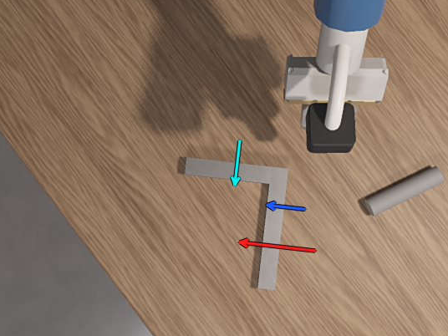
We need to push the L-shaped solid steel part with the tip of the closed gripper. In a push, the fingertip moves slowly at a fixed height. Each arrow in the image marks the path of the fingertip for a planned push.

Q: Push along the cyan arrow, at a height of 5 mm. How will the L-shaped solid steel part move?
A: It slides, and turns counterclockwise by about 10° (seen from above).
